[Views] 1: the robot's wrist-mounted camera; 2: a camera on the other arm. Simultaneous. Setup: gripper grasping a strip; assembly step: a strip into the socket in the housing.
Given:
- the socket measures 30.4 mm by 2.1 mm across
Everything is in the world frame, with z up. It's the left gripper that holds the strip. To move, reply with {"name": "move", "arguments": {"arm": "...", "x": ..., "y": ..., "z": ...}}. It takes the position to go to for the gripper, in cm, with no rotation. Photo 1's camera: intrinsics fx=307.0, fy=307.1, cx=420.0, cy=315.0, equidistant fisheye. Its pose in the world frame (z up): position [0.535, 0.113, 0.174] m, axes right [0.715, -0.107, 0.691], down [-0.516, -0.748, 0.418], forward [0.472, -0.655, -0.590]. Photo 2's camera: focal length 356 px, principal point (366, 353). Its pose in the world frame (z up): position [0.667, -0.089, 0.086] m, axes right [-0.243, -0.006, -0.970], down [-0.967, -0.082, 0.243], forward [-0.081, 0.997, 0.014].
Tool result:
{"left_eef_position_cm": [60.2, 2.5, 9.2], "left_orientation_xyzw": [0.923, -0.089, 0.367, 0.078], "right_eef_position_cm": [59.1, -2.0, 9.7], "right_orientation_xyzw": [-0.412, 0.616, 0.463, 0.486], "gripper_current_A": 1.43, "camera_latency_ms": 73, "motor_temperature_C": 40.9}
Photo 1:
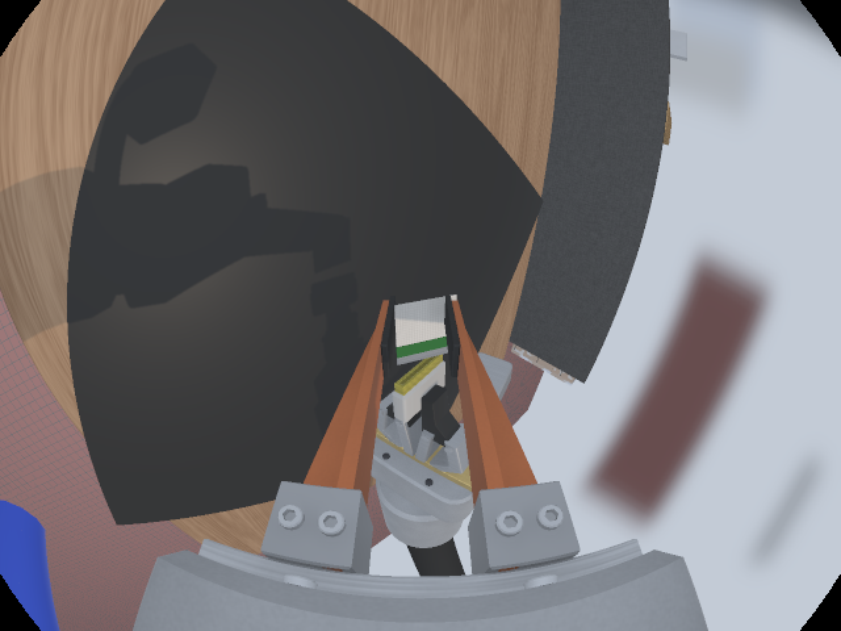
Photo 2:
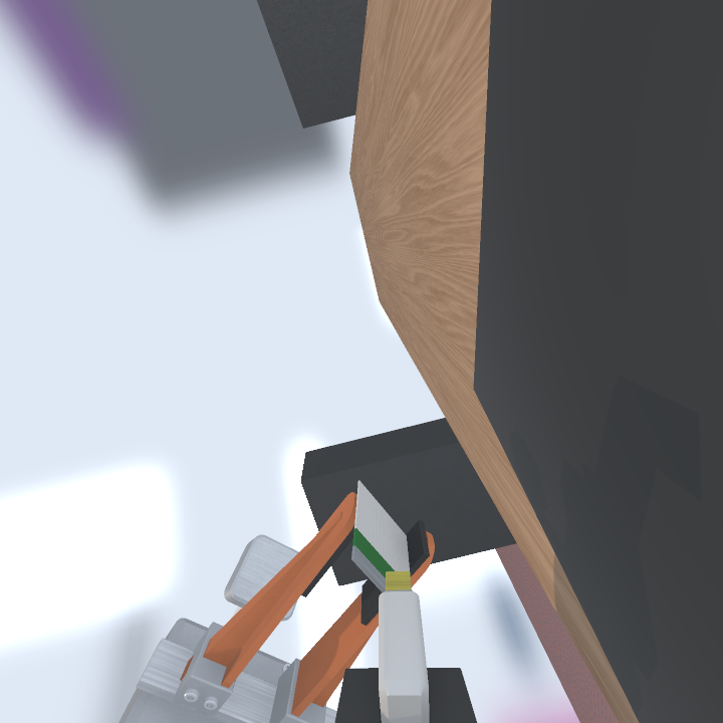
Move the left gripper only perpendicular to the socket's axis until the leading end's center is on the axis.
{"name": "move", "arguments": {"arm": "left", "x": 60.1, "y": 2.5, "z": 8.8}}
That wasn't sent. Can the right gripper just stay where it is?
{"name": "move", "arguments": {"arm": "right", "x": 59.1, "y": -2.0, "z": 9.7}}
